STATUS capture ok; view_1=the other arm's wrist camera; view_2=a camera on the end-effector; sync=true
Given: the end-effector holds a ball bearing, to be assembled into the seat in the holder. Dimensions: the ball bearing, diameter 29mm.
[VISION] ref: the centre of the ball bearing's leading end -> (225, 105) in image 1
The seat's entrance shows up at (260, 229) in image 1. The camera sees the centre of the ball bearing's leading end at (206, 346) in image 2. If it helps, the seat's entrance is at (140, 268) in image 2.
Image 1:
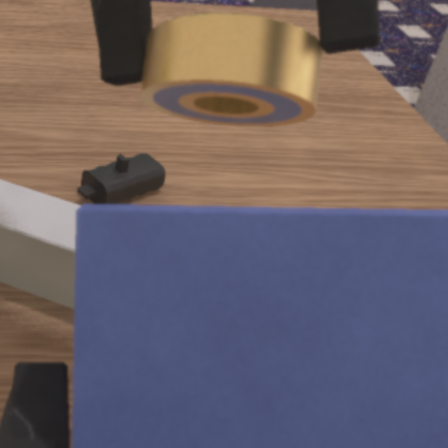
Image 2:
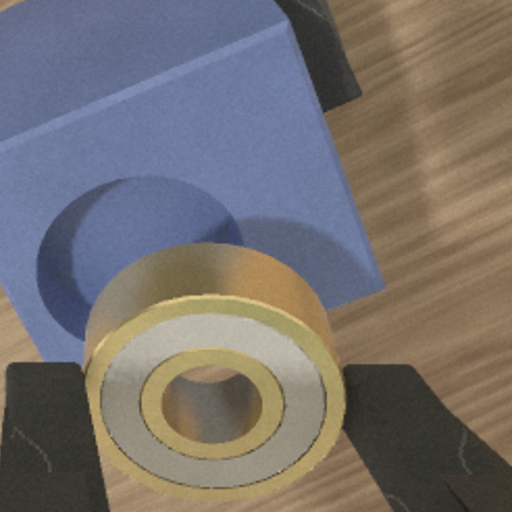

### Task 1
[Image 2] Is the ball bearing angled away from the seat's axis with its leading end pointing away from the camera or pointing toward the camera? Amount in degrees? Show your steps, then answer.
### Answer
If it were straight, the ball bearing would be seen about 39° from end-on
It's seen about 37° from end-on
Its rear end leans 39 - 37 = 2° toward the camera, so its leading end points away from the camera
Final answer: 2° away
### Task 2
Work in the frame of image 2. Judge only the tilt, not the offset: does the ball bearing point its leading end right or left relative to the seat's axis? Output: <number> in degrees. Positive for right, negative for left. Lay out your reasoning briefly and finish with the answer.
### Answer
Leading end at (206, 346)
10 mm back along its center line: (211, 402)
If it were straight, that would be at (223, 402)
The difference has a component of 12.2 px left
At about 9.12 px/mm, that's 12.2 / 9.12 = 1.3 mm
Its rear end leans asin(1.3 / 10) = 7° that way, so its leading end points right
Final answer: 7
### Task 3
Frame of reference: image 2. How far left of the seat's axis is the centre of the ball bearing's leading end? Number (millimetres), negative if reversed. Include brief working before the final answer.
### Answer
Leading end at (206, 346), seat at (140, 268)
Gap along the axis ≈ 20.9 mm
Pushed straight in, it lands at (176, 251)
Its miss has a component of 39.3 px right
Scale that way ≈ 7.24 px/mm
Offset = 39.3 / 7.24 = 5.4 mm
Final answer: -5.4
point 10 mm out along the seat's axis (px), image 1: (259, 169)
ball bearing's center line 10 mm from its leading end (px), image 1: (232, 48)
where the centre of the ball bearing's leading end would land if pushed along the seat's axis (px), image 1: (227, 228)
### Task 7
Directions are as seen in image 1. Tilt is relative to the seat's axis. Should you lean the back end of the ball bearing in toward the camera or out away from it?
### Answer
away
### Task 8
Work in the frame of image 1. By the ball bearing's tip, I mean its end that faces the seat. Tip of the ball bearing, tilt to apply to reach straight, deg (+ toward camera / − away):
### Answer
2°
